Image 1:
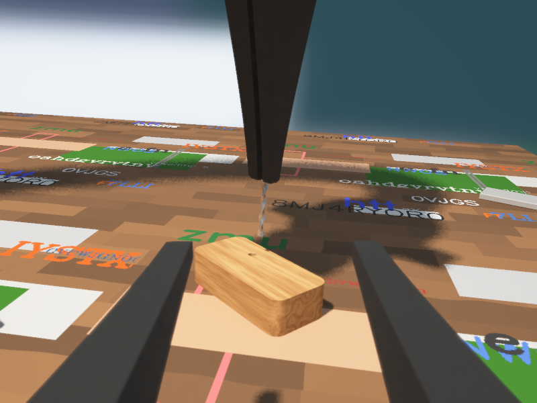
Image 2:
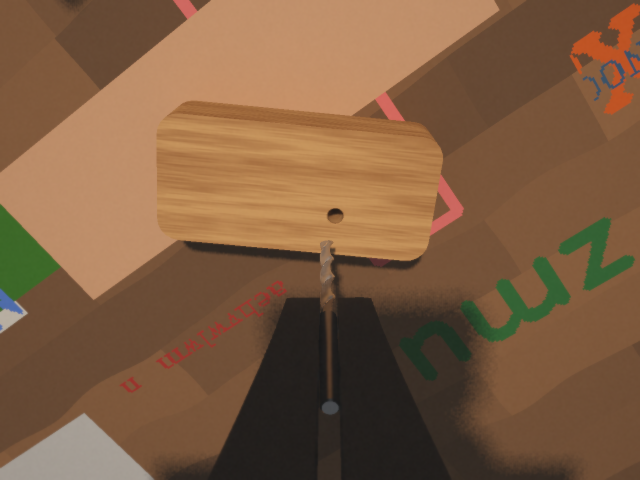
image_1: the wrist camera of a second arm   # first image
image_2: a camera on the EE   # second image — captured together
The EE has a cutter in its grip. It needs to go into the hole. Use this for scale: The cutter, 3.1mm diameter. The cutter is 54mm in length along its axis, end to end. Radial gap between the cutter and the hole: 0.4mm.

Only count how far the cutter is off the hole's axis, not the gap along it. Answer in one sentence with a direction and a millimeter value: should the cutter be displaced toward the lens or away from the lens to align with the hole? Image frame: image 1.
It should be displaced 0.6 mm toward the lens.

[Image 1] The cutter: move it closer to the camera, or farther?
Closer

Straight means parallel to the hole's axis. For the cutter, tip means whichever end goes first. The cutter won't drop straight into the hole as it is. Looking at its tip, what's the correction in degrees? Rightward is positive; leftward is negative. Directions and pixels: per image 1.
+3°

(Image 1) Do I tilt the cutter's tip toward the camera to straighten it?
No.

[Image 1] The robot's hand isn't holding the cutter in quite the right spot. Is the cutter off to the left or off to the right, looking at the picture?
It's off to the right.

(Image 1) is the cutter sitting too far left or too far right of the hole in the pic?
too far right
